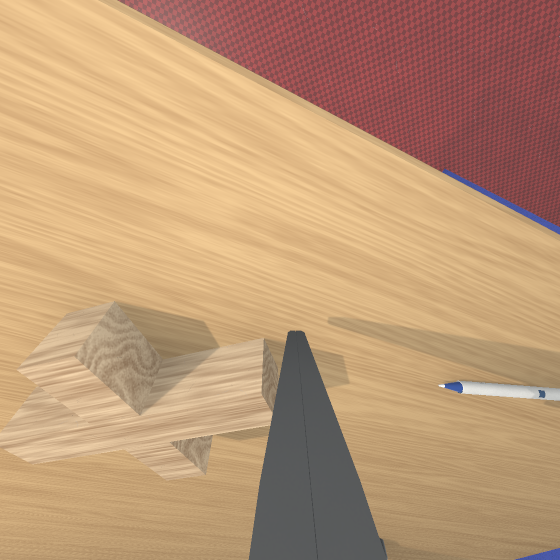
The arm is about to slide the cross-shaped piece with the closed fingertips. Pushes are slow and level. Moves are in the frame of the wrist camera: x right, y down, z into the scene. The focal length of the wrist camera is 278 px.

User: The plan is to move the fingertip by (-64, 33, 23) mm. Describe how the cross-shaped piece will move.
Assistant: It slides, and turns clockwise by about 10° (seen from above).
